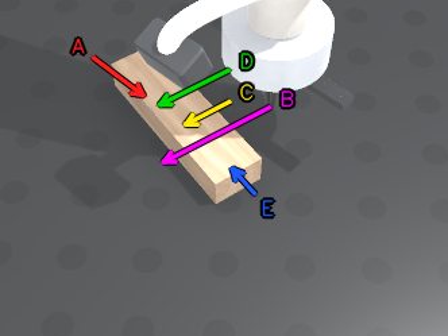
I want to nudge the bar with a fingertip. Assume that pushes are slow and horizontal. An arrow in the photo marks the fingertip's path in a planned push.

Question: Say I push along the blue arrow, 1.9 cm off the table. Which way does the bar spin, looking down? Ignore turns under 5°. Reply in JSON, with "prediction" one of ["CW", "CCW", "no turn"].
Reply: {"prediction": "no turn"}
